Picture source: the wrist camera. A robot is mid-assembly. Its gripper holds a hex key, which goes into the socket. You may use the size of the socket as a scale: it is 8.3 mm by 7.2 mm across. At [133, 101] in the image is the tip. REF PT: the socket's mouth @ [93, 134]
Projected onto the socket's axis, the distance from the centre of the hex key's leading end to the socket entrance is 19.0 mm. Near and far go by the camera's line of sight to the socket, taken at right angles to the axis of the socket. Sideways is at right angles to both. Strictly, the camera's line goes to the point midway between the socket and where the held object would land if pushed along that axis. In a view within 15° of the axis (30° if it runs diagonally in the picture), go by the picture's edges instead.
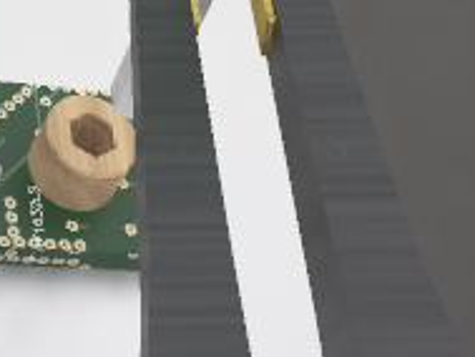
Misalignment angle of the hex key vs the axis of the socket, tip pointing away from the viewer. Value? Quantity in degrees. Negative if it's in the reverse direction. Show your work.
If it were straight, the hex key would be seen about 42° from end-on
It's seen about 36° from end-on
Its rear end leans 42 - 36 = 6° toward the viewer, so its tip points away from the viewer
Final answer: +6
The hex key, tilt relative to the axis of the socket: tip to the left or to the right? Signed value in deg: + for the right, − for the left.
+4
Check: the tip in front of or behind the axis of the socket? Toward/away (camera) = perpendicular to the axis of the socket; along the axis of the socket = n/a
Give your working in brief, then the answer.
Tip at [133, 101], socket at [93, 134]
Gap along the axis ≈ 19.0 mm
Pushed straight in, it lands at [89, 174]
Its miss has a component of 35.7 px toward the viewer
Scale that way ≈ 5.07 px/mm
Offset = 35.7 / 5.07 = 7.0 mm
Final answer: In front
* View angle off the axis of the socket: 40 degrees
